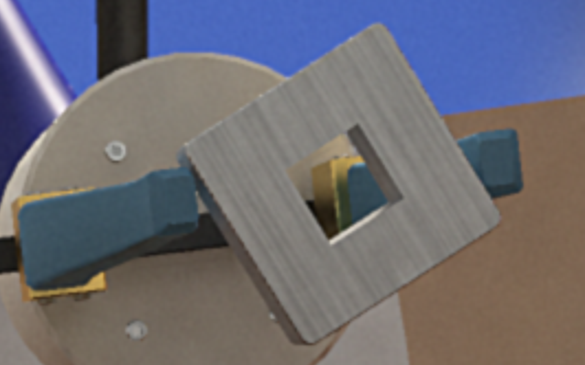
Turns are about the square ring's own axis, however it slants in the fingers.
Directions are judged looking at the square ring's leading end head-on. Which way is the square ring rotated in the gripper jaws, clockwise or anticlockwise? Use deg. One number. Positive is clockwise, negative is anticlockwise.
-25.6

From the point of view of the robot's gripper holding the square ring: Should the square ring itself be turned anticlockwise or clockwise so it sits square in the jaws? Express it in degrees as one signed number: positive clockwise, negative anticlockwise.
-25.6
